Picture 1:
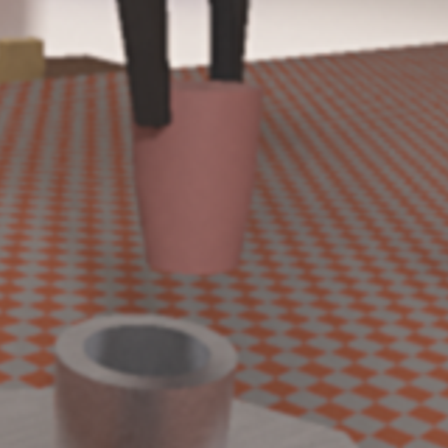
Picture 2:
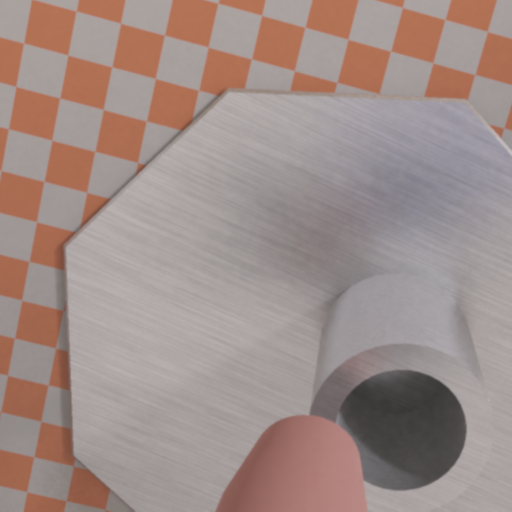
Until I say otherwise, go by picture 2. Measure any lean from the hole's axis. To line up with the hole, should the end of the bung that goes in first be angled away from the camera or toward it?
away
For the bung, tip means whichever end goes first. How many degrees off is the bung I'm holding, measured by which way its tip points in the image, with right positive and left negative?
3°
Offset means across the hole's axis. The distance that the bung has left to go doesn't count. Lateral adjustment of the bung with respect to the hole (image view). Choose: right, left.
Right
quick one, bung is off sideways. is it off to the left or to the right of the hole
to the left
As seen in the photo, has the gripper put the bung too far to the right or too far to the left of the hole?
It has put it too far to the left.
